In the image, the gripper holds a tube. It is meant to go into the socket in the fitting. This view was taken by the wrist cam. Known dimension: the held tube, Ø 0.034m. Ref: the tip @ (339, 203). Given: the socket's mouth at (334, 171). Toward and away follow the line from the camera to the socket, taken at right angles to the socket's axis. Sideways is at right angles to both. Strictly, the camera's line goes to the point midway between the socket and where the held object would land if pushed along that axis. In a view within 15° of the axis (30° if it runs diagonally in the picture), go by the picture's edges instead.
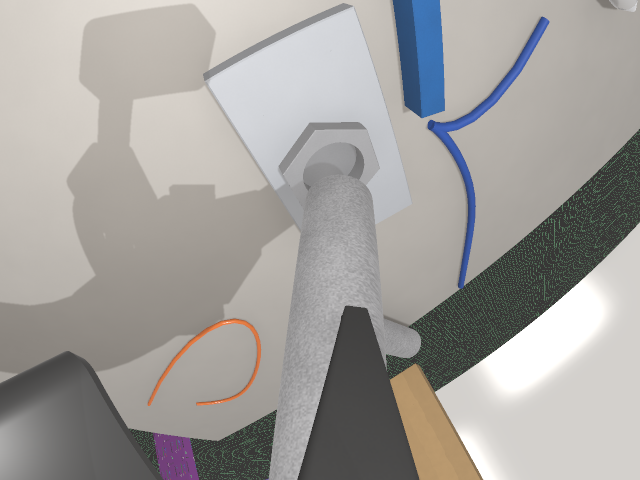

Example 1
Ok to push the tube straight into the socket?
No. Swing the tube's tail end 19 deg right and 14 deg to the far side, pivoting on its tip. Move the tube 7.3 mm right and 6.8 mm to the near side. Then slide it straight in.
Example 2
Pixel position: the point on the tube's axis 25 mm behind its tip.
(338, 236)
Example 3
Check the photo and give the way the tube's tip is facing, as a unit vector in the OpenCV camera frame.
[0.05, -0.67, 0.74]
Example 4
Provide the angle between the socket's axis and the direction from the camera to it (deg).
40
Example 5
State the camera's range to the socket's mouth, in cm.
18.9 cm
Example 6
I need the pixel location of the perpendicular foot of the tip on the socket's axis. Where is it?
(345, 186)
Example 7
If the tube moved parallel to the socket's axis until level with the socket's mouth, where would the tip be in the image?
(328, 187)
